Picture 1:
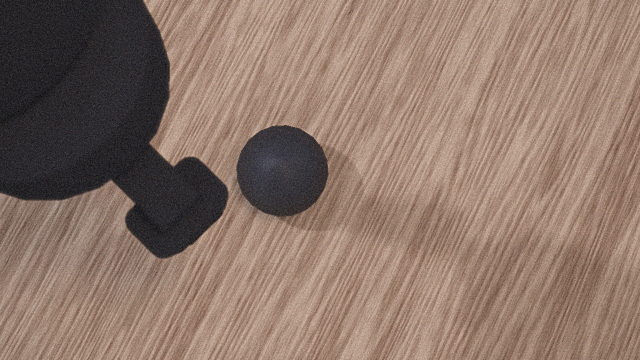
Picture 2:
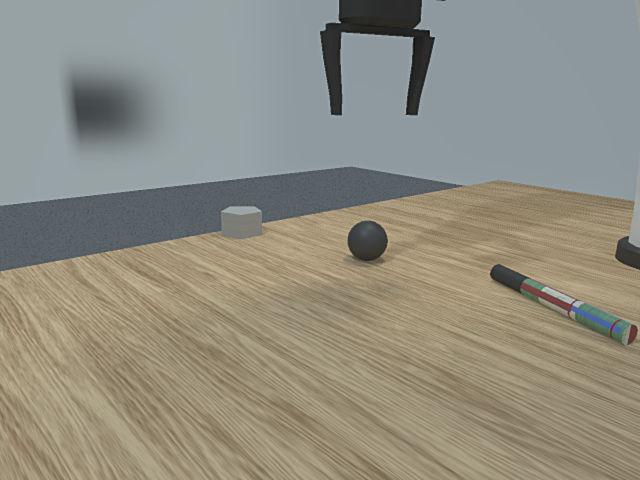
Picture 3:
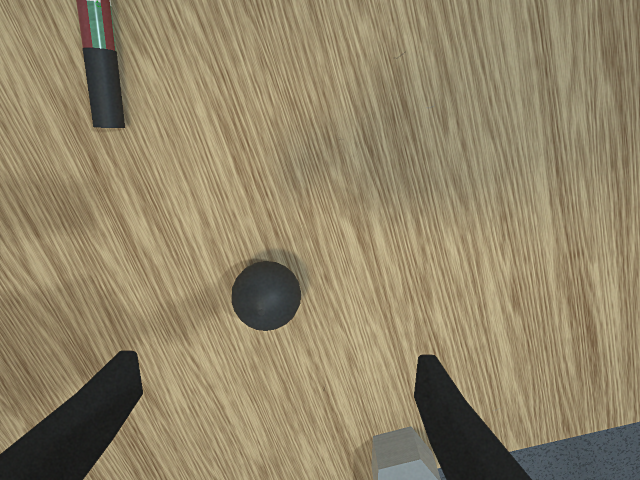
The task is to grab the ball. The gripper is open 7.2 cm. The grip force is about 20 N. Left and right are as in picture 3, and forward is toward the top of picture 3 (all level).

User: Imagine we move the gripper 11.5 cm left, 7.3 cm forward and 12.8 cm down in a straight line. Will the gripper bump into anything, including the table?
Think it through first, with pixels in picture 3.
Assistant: Path of the gripper's tip: (278, 375) to (76, 98)
Height above the table: 15.2 cm to 2.5 cm
Nothing is in the way.
Answer: No
